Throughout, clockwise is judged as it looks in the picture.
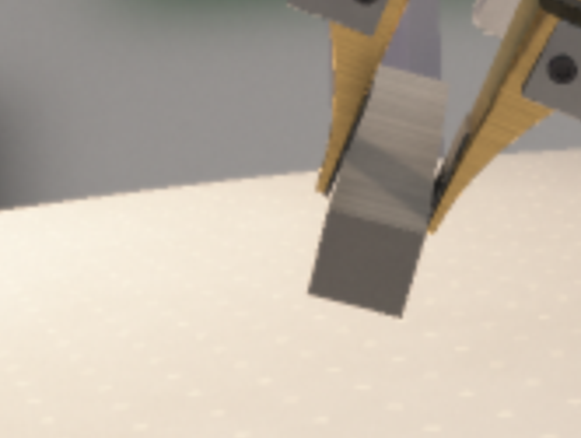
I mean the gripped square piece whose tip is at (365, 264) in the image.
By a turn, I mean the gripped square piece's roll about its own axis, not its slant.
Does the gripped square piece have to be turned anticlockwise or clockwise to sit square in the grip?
Clockwise
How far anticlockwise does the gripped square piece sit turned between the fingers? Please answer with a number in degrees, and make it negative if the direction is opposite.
8
